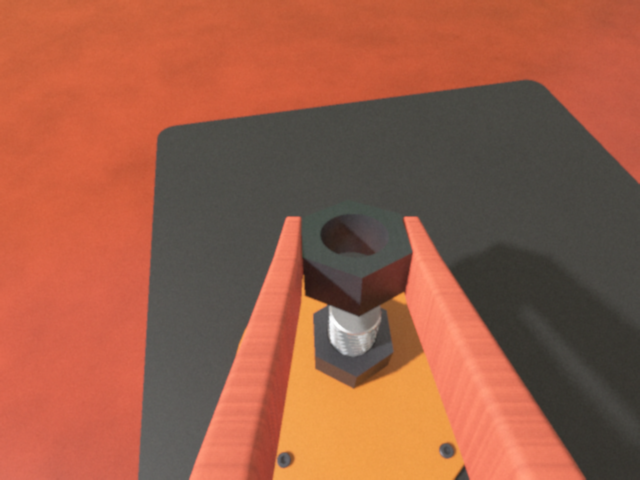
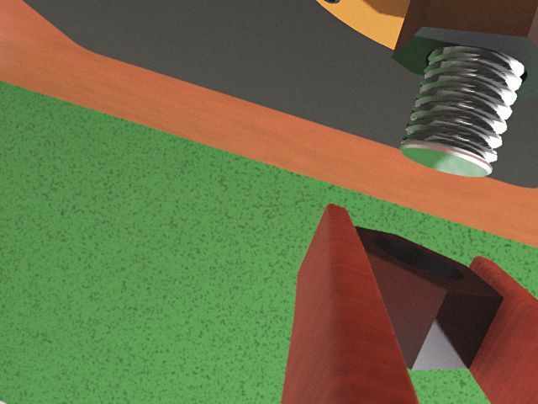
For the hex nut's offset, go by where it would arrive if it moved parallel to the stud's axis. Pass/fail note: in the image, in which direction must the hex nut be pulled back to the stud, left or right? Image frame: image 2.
Left
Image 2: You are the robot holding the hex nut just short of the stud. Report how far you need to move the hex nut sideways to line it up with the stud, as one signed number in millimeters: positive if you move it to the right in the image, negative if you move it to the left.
-1 mm
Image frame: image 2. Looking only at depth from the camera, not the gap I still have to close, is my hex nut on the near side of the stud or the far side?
It's on the far side.
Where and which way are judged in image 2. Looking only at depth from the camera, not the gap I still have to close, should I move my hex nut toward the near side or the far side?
Toward the near side.
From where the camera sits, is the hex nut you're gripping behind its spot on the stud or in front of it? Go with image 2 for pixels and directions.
Behind
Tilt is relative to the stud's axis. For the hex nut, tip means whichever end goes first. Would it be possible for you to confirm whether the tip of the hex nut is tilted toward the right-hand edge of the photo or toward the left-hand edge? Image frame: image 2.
It is tilted toward the right-hand edge.
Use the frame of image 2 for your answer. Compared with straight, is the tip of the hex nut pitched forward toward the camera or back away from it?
The tip is pitched forward toward the camera.
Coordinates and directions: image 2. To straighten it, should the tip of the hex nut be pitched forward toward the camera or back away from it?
The tip should be pitched back away from the camera.
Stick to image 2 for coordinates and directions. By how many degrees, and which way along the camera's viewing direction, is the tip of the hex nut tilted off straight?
12.6° toward the camera
